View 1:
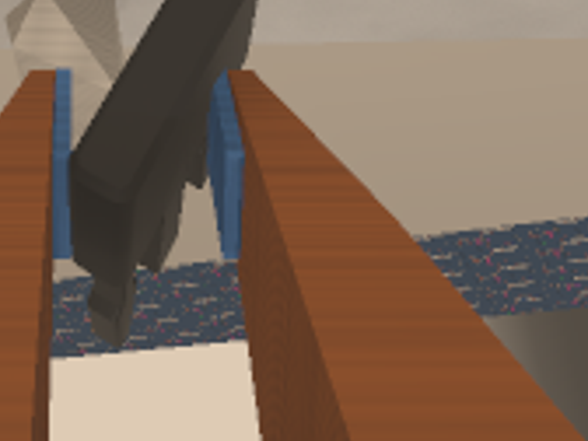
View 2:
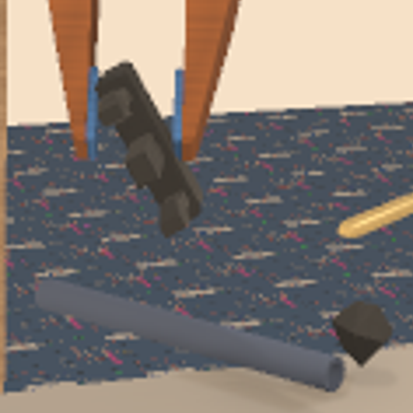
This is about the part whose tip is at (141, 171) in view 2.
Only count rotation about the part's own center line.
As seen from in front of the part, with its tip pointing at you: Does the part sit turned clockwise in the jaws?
No

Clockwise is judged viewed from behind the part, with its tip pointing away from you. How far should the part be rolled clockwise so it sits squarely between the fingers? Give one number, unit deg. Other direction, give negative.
-30

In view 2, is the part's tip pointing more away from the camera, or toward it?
Toward

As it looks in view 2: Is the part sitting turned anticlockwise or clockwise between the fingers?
Anticlockwise
